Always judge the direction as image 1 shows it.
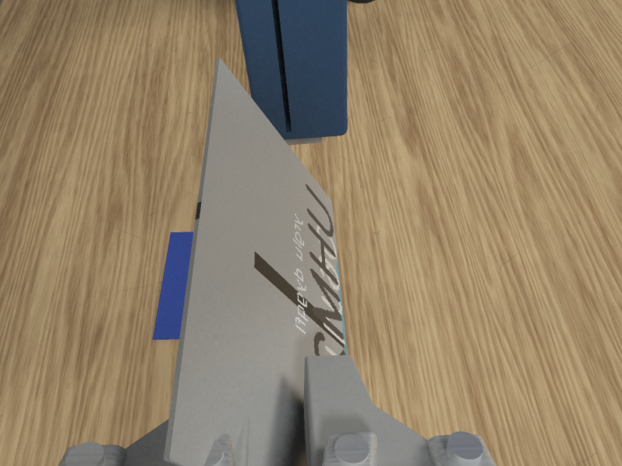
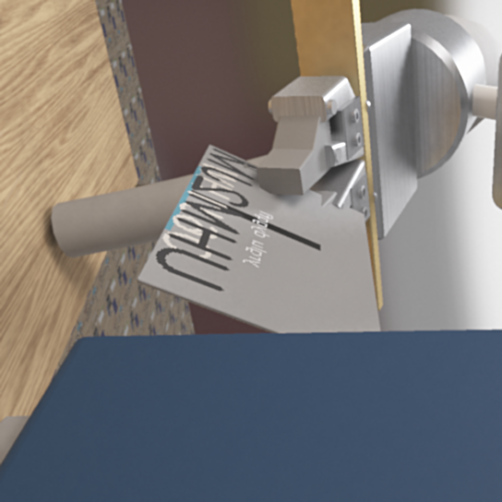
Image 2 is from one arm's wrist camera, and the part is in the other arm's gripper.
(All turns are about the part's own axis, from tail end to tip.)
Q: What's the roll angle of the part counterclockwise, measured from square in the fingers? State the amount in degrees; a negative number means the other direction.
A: 32
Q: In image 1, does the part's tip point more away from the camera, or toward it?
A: away
